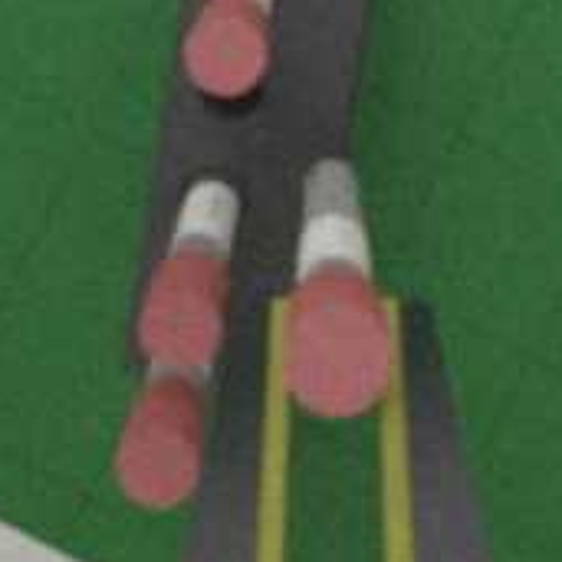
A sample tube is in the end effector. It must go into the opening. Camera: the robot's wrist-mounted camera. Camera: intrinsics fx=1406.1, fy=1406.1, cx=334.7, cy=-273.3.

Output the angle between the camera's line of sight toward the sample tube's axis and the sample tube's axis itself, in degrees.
10°
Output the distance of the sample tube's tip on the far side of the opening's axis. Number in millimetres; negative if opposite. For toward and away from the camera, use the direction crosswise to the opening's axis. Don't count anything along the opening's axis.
10.9
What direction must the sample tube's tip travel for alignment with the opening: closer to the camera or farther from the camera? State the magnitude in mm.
Closer, 10.9 mm
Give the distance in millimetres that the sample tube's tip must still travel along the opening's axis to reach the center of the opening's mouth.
Hard to tell from nearly end-on: roughly 0 to 17 mm. A side view would help.
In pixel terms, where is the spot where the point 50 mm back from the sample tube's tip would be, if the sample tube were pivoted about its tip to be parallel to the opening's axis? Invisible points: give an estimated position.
[330, 310]
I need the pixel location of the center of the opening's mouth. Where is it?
[231, 92]
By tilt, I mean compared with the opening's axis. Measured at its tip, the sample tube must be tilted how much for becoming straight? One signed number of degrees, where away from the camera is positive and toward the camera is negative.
-8°
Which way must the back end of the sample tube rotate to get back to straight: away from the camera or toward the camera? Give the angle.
Away from the camera, 8°
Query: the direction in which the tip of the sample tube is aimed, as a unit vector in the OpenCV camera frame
[-0.01, 0.14, 0.99]
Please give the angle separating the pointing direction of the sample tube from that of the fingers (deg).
27°
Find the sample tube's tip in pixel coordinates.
[331, 185]
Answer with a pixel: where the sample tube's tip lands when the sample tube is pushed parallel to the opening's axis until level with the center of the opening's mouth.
[331, 170]
